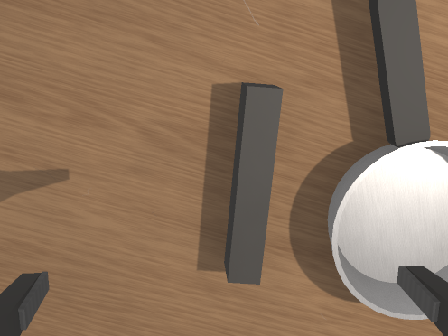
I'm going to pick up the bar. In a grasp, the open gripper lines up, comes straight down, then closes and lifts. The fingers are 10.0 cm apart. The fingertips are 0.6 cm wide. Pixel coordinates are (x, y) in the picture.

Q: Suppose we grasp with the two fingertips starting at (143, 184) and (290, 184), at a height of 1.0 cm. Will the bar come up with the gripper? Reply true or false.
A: true
